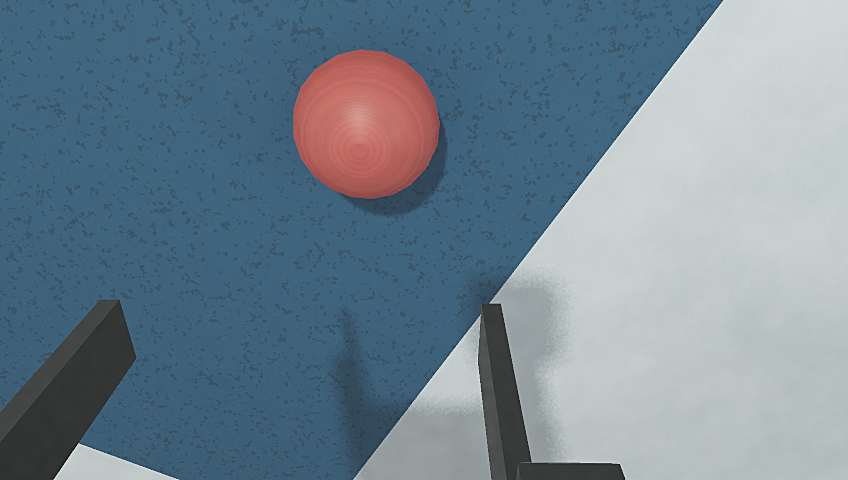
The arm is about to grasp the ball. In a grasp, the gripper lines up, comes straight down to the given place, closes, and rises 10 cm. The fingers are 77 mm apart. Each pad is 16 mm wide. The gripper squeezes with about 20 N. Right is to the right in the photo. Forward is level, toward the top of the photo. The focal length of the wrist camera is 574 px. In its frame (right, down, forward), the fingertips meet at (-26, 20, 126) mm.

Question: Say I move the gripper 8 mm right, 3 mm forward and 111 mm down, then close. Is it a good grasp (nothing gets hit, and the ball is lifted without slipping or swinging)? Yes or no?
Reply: No

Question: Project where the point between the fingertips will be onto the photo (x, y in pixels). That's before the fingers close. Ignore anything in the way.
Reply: (378, 149)

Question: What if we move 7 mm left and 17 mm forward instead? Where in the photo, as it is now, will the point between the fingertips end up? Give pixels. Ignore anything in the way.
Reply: (260, 263)

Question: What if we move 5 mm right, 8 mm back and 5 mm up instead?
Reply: (325, 371)

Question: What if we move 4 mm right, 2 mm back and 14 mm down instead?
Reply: (334, 300)

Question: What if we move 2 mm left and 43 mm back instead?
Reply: (311, 465)

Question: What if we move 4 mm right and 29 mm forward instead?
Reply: (308, 212)

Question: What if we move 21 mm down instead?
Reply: (320, 279)

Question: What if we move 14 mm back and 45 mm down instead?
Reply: (337, 274)

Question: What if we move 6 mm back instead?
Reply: (307, 352)
